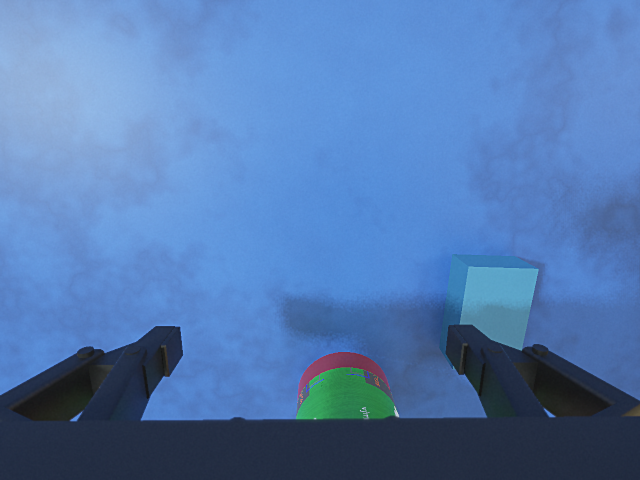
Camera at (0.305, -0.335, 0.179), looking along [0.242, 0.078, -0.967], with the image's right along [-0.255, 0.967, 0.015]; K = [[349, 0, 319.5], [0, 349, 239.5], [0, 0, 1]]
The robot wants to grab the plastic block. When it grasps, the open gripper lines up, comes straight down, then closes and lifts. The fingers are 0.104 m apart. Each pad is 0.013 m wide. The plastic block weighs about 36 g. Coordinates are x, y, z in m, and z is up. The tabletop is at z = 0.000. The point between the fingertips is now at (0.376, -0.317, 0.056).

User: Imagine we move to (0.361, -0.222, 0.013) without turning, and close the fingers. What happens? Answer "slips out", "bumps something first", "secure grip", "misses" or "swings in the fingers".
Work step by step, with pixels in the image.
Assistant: Open fingertips: (397, 311) and (594, 311)
Their height above the table: 0.013 m
Way in: clear.
The fingers overlap it by 0.008 m from their tips.
Width at the pads: 0.034 m
Once gripped, the pads press on it head-on.
Weight: about 36 g
Center of mass: (484, 311), 0.001 m horizontally from the middle of where it's gripped
The pads can hold that.
Answer: secure grip

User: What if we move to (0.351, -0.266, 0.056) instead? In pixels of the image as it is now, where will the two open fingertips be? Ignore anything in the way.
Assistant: (323, 314) and (589, 313)

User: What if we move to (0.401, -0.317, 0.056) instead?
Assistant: (172, 394) and (425, 392)
